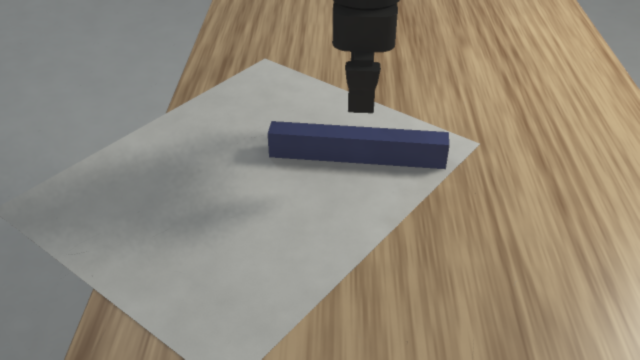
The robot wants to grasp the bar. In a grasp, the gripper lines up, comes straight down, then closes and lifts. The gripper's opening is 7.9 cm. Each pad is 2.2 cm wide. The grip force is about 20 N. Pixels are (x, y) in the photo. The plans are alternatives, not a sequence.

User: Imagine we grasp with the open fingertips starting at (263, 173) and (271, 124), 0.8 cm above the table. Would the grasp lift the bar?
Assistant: Yes

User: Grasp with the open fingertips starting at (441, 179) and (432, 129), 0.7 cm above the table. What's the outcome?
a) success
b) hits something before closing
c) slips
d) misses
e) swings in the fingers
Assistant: a

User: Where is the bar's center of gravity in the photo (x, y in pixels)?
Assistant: (357, 144)
